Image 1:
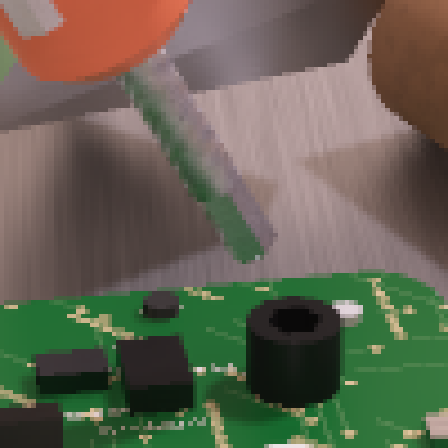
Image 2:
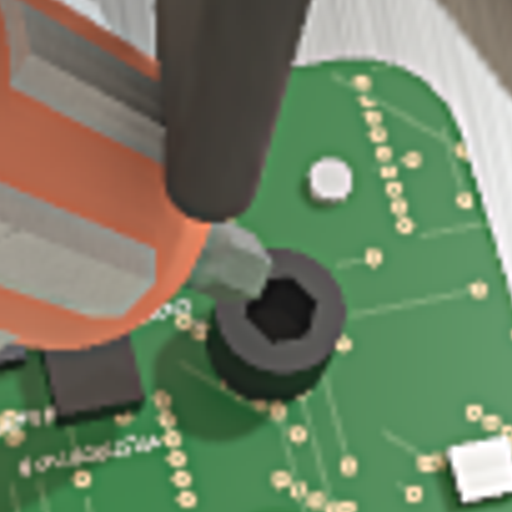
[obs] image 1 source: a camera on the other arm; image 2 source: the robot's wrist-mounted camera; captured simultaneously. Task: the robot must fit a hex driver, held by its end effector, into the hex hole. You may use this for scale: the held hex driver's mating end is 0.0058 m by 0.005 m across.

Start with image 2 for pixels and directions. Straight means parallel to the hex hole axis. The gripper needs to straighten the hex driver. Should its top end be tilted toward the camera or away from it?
away
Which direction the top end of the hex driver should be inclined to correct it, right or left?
It should be inclined to the right.
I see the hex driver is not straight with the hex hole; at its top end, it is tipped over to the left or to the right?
It is tipped to the left.
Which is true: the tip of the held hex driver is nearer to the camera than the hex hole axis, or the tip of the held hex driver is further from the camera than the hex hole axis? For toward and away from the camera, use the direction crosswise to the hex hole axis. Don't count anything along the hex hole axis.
Nearer
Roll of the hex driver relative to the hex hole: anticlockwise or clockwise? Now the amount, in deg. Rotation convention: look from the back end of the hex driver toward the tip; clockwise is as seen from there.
Clockwise, 10.8°
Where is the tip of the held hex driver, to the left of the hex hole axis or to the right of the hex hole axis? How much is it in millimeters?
Left, 4.1 mm
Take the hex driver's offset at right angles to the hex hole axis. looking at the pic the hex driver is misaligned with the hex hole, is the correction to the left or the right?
to the right
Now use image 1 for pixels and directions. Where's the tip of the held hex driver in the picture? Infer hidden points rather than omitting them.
[255, 247]
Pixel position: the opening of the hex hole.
[294, 319]
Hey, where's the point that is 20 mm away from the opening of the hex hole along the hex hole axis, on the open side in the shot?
[296, 157]
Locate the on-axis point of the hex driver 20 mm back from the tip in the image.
[173, 116]
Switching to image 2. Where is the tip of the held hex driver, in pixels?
[239, 268]
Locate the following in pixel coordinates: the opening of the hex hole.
[280, 309]
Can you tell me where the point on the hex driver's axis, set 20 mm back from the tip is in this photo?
[148, 227]
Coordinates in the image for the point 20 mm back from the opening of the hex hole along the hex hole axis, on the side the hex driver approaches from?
[315, 213]
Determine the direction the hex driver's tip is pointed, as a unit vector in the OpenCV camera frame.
[0.40, 0.17, 0.90]
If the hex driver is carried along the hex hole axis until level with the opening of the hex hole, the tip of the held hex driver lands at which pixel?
[226, 310]
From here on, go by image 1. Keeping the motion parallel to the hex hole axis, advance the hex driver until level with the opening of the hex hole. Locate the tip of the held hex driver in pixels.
[255, 319]
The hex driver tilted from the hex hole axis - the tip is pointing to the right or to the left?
Right
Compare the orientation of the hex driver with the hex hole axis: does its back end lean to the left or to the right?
Left
